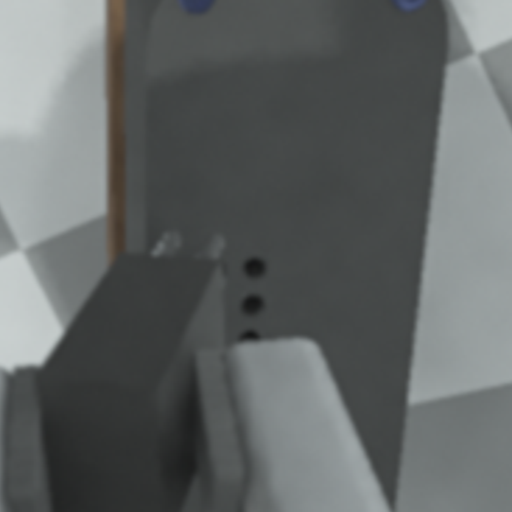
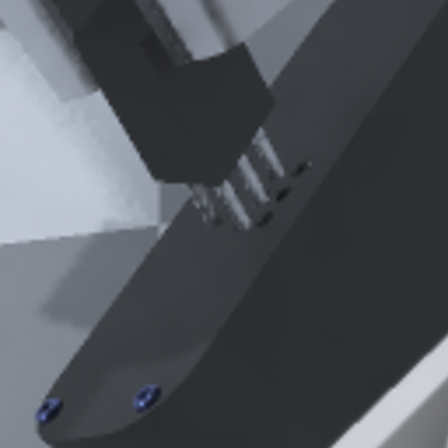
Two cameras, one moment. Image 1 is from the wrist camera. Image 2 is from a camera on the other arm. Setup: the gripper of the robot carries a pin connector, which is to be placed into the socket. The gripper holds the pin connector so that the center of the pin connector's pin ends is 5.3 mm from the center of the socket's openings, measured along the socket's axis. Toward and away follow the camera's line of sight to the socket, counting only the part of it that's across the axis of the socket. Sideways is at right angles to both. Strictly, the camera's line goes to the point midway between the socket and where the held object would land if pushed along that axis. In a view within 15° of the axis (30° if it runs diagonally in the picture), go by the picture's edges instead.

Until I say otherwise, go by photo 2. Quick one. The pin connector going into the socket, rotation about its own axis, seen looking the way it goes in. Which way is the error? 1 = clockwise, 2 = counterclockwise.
2
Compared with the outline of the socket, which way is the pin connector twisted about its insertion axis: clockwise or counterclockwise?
It's twisted counterclockwise.
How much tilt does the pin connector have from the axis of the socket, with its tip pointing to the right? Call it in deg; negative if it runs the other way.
-11
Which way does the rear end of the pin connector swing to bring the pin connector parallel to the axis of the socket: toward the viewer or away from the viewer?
Away
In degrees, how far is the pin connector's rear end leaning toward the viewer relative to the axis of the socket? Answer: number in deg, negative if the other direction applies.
17
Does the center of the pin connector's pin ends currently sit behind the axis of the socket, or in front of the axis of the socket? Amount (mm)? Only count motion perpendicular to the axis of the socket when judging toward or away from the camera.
In front, 8 mm
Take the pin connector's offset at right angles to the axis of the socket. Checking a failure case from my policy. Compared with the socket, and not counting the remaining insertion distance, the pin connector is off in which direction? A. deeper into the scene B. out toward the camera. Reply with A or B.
B
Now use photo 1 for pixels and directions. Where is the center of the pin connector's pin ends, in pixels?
(196, 279)
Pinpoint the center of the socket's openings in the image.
(232, 306)
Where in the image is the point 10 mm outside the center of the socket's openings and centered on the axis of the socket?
(245, 346)
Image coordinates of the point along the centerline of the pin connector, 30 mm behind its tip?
(122, 422)
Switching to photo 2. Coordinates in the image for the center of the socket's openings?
(271, 196)
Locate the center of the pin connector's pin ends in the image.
(247, 198)
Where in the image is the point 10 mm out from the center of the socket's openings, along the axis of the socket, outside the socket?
(226, 147)
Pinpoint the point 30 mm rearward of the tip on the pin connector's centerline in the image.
(157, 37)
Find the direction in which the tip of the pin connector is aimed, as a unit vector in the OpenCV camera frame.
[0.25, 0.68, 0.69]
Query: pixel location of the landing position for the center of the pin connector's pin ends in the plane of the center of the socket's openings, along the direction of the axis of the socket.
(271, 224)
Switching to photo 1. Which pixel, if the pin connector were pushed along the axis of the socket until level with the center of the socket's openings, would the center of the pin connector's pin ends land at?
(190, 259)
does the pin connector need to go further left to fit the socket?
no
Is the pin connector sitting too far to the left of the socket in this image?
Yes
